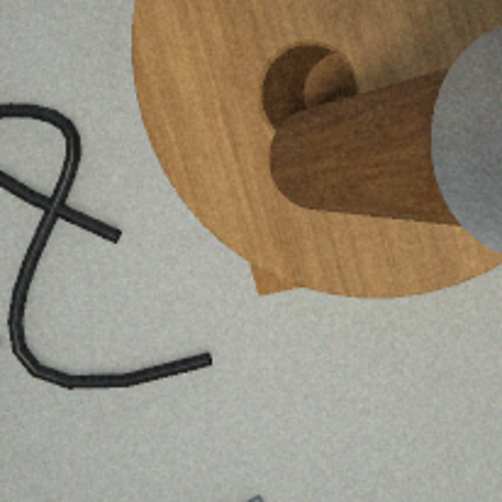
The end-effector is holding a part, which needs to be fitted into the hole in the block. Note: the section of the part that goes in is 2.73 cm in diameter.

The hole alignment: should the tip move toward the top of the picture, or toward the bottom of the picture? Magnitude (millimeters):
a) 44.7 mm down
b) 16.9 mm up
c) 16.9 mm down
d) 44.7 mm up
b
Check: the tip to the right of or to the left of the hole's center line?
right
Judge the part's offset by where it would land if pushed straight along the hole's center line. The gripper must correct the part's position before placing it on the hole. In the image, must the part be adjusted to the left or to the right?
To the left
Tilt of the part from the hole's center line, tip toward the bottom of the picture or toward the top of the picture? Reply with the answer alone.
down
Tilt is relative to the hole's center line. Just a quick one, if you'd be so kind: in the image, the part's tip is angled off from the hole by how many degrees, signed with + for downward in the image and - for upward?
+7°
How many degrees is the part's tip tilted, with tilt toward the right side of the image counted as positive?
-33°
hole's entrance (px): (307, 95)
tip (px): (317, 159)
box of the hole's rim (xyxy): [260, 44, 355, 144]
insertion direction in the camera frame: [0.25, -0.18, 0.95]
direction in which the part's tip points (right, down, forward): [-0.33, -0.06, 0.94]
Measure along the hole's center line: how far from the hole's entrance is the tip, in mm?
Hard to tell when looking along the axis: about 0 to 17 mm. A side view would help.
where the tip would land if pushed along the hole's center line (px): (324, 156)
